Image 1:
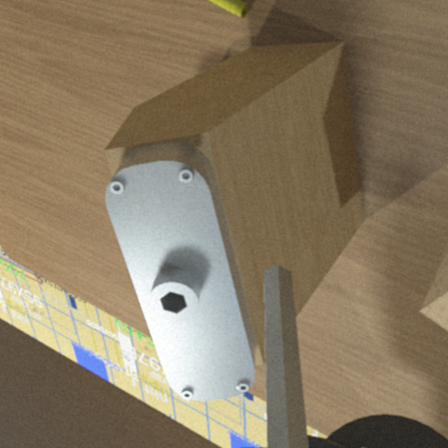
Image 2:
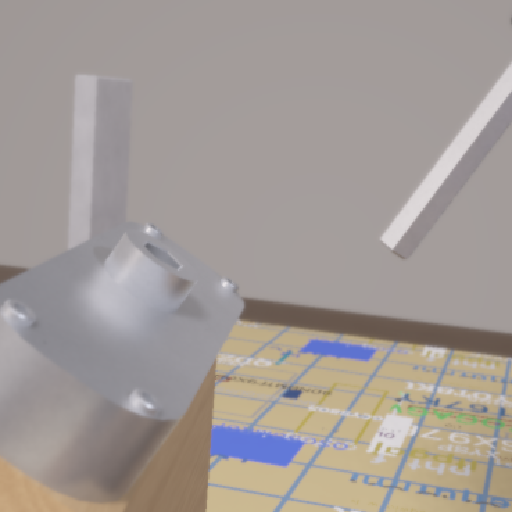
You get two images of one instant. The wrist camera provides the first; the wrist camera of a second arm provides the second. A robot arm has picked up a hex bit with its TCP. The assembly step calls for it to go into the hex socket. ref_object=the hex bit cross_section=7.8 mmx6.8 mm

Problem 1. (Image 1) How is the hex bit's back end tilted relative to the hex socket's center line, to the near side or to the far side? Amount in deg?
0°
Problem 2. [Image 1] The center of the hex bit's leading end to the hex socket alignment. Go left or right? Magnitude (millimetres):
28.0 mm left
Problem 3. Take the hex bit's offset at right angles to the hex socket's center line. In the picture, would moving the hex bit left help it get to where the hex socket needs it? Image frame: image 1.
Yes
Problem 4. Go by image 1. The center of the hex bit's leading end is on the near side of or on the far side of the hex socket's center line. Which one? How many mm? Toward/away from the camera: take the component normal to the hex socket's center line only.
30.6 mm to the near side
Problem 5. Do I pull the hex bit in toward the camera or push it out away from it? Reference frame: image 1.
Push it out away from the camera, 30.6 mm.
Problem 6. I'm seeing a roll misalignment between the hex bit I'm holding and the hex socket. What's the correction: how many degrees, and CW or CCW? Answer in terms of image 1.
10° CCW
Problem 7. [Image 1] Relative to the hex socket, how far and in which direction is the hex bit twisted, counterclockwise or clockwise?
It's twisted 10° clockwise.
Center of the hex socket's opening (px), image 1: (173, 302)
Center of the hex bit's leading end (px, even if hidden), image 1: (277, 276)
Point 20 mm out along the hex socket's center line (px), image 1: (163, 349)
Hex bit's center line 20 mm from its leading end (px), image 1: (280, 332)
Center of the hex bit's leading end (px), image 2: (393, 250)
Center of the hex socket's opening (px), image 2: (163, 255)
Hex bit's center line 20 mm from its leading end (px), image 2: (453, 170)
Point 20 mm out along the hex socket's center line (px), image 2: (225, 166)
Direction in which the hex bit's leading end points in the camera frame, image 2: [-0.59, 0.80, 0.15]
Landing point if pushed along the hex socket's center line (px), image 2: (325, 340)
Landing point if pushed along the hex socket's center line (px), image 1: (274, 228)
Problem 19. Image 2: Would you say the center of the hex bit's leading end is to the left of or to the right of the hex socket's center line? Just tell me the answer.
Right
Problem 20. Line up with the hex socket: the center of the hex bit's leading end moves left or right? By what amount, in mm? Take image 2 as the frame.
35.2 mm left
